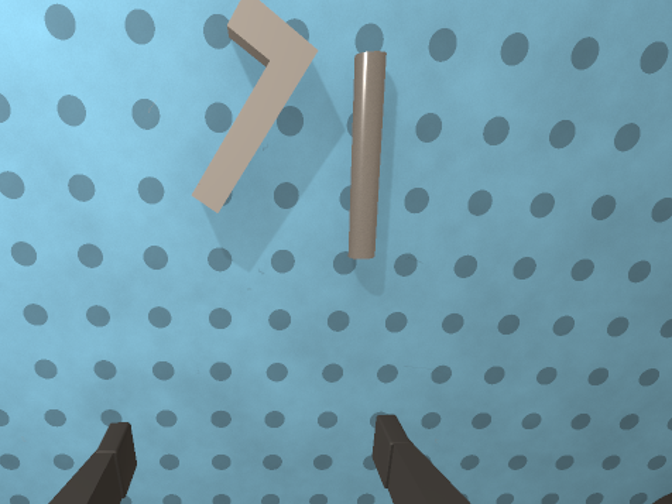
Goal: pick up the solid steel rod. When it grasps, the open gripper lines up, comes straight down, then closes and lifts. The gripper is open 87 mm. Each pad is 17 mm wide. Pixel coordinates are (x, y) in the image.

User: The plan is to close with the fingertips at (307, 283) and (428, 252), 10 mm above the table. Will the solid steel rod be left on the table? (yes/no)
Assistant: yes
